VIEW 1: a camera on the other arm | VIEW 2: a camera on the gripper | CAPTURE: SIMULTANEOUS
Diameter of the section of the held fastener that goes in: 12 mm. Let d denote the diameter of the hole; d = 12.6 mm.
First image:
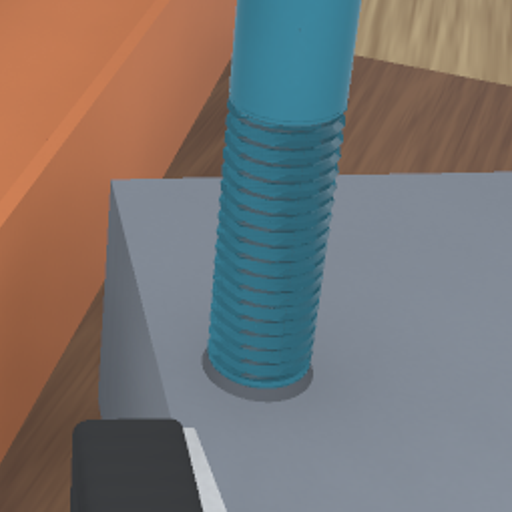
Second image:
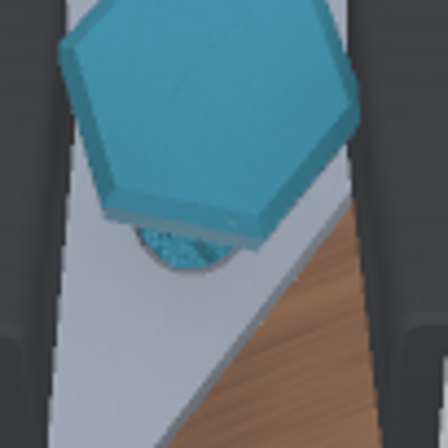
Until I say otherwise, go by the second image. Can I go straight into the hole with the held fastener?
Yes. It's lined up and straight, so slide it straight in.
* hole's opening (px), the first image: (257, 365)
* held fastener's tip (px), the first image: (258, 357)
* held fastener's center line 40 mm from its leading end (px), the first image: (294, 35)
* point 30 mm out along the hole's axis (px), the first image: (289, 135)
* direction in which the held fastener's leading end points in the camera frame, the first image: [0.02, 0.86, 0.50]
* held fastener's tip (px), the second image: (192, 208)
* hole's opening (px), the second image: (192, 210)
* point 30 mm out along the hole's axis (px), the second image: (191, 159)
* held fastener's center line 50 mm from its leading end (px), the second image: (205, 117)
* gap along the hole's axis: 1.2 mm
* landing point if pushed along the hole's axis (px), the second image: (192, 210)
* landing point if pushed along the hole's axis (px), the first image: (257, 365)
